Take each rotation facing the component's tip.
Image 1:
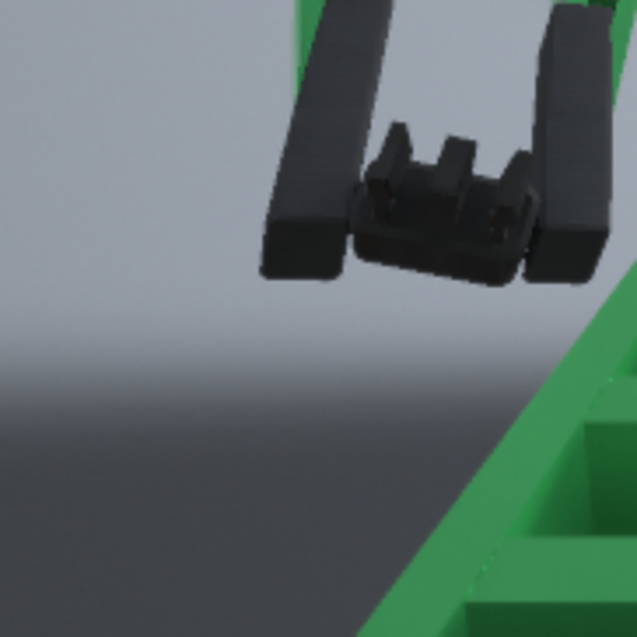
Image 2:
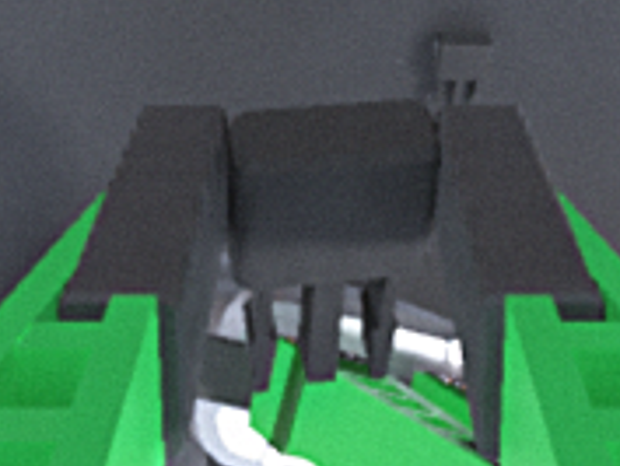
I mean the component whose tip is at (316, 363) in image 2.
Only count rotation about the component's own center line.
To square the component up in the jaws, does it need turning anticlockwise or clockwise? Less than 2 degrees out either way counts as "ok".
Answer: anticlockwise

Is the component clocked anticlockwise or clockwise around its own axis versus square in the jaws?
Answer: clockwise

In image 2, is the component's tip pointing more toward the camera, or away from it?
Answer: away
